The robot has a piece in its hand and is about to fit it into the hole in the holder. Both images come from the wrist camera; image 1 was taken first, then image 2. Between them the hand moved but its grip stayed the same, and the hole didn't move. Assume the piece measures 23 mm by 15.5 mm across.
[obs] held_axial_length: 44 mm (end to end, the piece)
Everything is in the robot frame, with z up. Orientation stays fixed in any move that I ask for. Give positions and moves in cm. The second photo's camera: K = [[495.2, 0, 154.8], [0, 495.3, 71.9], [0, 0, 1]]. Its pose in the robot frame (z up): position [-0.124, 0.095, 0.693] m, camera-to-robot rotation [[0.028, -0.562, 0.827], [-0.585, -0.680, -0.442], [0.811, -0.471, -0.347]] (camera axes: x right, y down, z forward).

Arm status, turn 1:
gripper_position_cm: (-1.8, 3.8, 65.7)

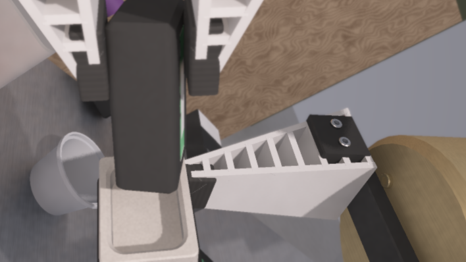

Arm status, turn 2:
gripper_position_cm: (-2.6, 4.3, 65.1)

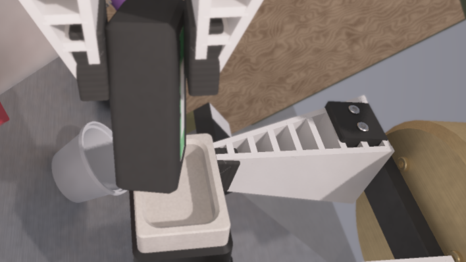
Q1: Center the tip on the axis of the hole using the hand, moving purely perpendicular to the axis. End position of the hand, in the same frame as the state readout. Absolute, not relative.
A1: (-2.6, 3.9, 65.6)
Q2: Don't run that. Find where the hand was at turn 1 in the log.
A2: (-1.8, 3.8, 65.7)
